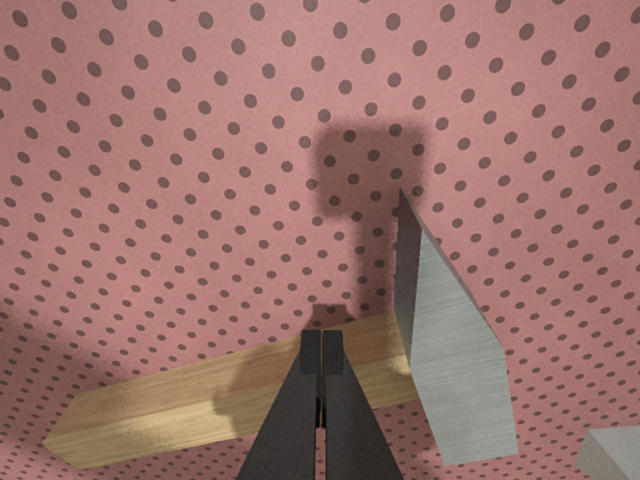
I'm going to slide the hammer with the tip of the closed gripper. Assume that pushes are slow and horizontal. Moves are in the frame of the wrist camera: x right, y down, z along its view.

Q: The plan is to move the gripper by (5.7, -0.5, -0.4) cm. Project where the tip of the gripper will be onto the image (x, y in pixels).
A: (492, 337)

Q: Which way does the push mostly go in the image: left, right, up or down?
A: right

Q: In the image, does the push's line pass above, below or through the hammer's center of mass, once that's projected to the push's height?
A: Above it

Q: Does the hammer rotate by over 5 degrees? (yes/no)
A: yes

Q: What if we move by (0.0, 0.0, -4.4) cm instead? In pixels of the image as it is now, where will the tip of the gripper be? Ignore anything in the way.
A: (322, 413)
